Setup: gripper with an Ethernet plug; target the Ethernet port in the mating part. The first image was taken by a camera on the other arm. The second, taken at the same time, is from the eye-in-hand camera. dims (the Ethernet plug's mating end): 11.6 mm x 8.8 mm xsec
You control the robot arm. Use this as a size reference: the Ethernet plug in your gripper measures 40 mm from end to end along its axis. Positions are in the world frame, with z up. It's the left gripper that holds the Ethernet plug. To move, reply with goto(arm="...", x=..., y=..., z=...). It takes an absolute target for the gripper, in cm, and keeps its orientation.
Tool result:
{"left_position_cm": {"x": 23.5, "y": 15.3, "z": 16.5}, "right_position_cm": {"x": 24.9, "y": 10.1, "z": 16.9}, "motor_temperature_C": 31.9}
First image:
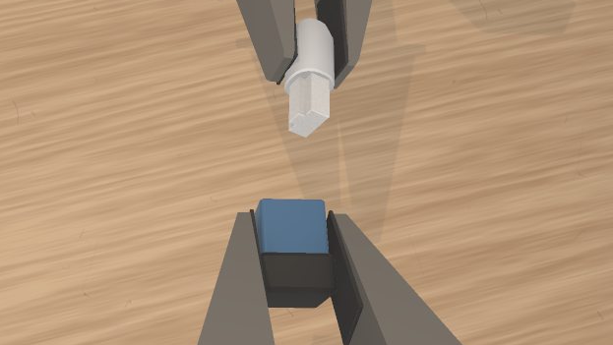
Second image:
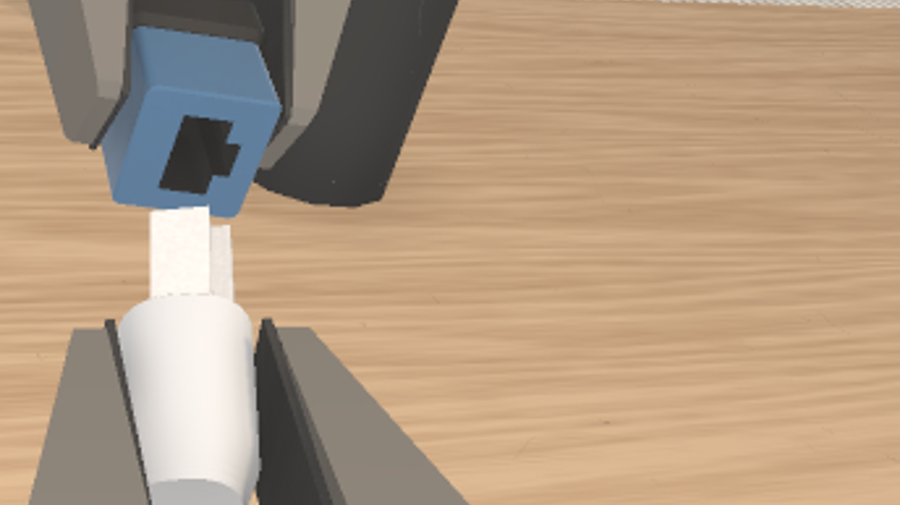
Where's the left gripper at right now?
{"x": 23.5, "y": 15.3, "z": 16.5}

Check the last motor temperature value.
31.9 C

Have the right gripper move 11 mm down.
goto(arm="right", x=24.9, y=10.1, z=15.8)
